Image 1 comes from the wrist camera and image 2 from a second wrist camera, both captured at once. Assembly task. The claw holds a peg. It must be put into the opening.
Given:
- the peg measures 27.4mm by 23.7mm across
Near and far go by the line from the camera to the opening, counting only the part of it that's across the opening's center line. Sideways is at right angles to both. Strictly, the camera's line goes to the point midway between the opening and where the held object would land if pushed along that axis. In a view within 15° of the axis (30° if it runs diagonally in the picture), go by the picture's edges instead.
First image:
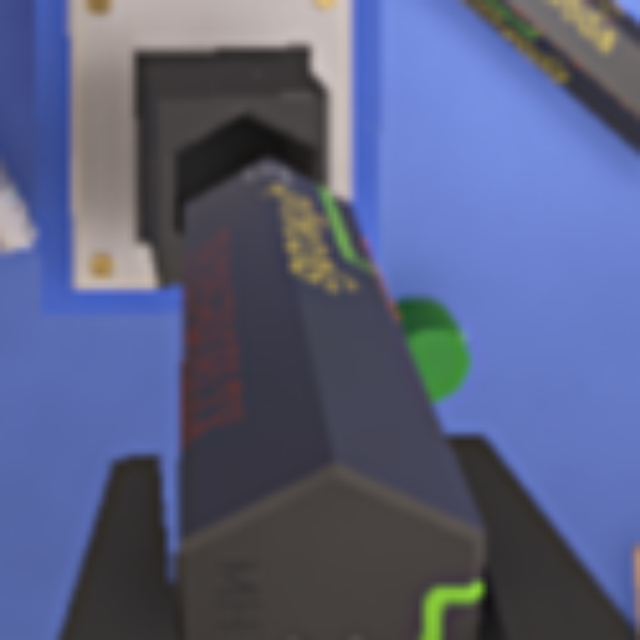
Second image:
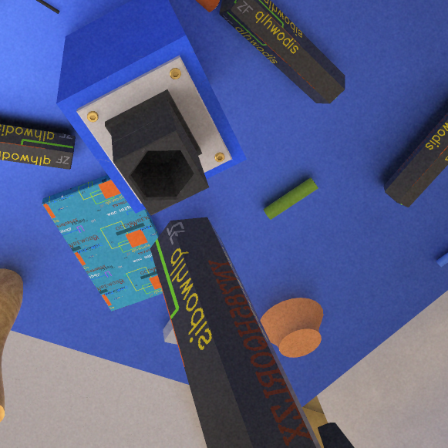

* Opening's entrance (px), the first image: [244, 192]
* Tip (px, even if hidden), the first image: [266, 248]
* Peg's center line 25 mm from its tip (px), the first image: [276, 305]
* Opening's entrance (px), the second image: [163, 175]
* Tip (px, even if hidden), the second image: [186, 243]
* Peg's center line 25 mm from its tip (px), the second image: [204, 291]
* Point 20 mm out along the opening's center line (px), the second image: [169, 203]
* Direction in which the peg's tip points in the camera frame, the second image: [-0.25, -0.52, 0.82]
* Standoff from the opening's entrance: 42.4 mm
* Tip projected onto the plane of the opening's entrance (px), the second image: [170, 179]
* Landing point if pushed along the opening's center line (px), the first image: [232, 173]
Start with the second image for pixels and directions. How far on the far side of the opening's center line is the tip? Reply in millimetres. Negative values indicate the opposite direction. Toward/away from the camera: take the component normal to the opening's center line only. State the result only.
2.8
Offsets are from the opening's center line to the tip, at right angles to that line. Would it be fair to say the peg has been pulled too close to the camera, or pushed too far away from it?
pushed
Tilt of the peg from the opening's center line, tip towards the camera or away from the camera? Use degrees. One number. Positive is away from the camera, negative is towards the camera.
0
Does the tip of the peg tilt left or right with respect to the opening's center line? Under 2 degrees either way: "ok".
Left
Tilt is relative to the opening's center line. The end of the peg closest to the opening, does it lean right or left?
It leans left.
